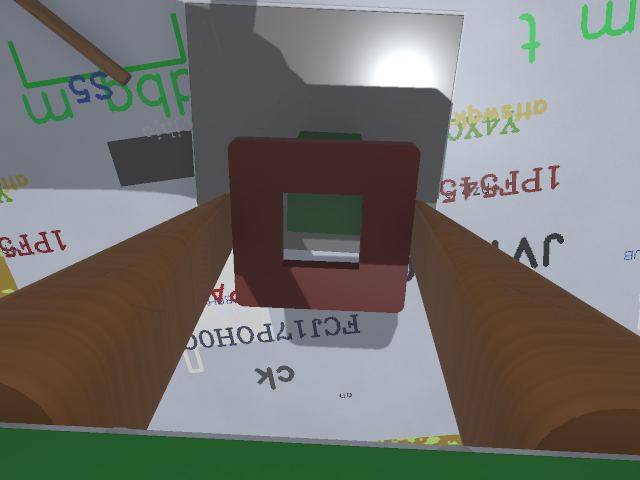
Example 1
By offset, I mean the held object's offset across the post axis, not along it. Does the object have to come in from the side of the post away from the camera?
Yes
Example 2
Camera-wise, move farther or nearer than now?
Nearer
